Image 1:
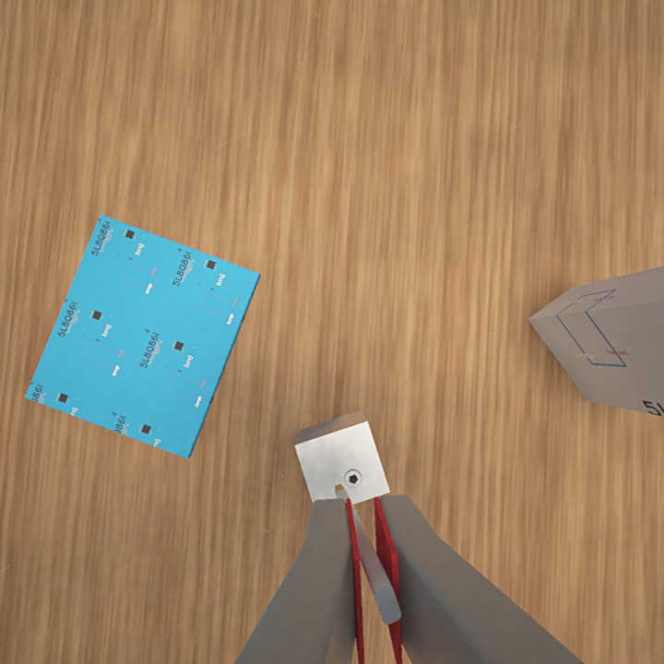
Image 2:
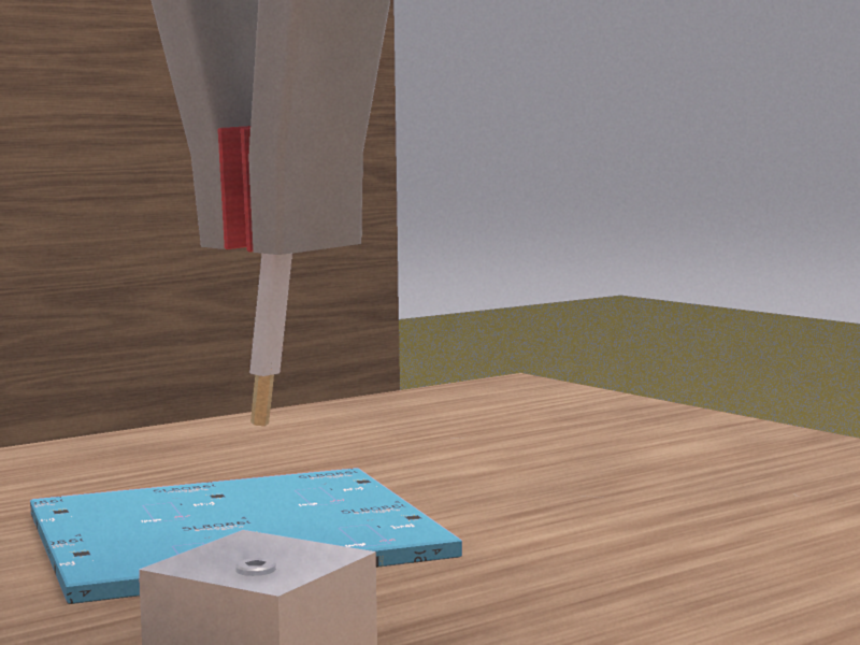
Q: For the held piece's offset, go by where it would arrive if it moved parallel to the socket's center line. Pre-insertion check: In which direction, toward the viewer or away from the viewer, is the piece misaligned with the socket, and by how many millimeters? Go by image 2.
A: Away from the viewer, 11 mm

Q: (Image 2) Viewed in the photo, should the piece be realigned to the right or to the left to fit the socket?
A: Left

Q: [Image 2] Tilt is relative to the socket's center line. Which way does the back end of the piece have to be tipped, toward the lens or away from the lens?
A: Away from the lens

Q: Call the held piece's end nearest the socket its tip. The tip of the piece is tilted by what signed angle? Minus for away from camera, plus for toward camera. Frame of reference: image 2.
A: -3°

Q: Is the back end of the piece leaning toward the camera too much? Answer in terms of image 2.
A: Yes

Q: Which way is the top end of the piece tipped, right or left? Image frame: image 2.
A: It's tipped right.

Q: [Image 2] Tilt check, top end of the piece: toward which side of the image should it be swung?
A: Left

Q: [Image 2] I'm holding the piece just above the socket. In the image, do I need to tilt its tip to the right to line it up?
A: Yes
